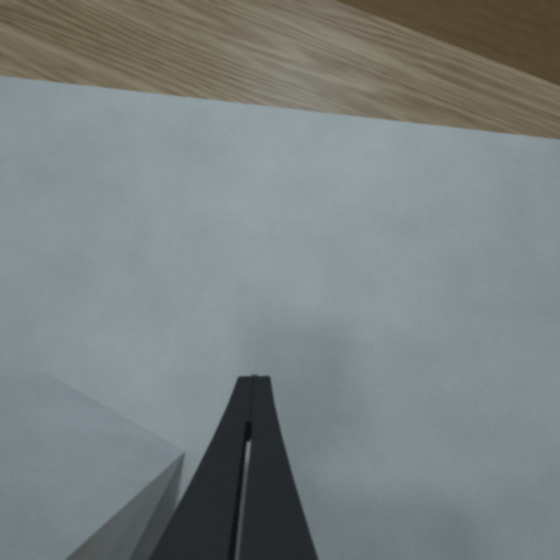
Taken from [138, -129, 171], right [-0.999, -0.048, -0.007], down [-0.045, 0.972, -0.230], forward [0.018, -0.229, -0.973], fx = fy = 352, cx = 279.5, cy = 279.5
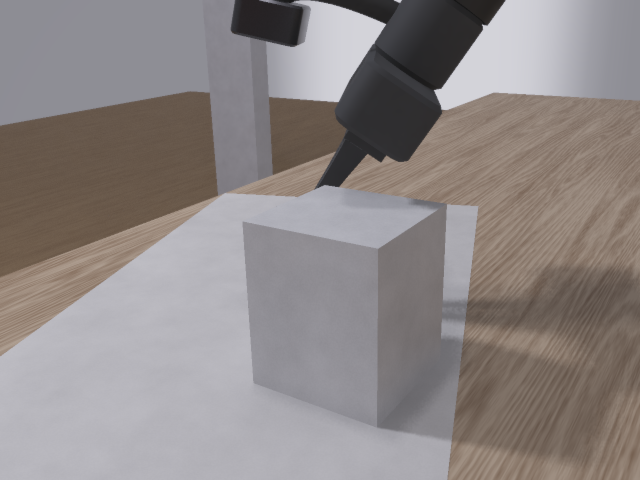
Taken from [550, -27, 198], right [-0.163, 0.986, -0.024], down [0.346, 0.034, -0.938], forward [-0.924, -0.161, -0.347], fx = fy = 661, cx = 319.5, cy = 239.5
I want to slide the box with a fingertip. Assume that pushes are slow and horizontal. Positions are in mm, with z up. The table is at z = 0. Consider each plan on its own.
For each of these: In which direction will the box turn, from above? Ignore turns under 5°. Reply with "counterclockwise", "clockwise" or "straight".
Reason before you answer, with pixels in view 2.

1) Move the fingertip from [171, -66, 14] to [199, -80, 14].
Center of mass: [348, 295]
Path: [364, 303] to [336, 322]
Looking along the push, its line passes 24 mm right of the center of mass.
Pushing on the right turns it counterclockwise.
Answer: counterclockwise

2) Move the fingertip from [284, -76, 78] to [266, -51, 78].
Center of mass: [348, 295]
Path: [316, 282] to [375, 269]
Looking along the push, its line passes 40 mm right of the center of mass.
Pushing on the right turns it counterclockwise.
Answer: counterclockwise
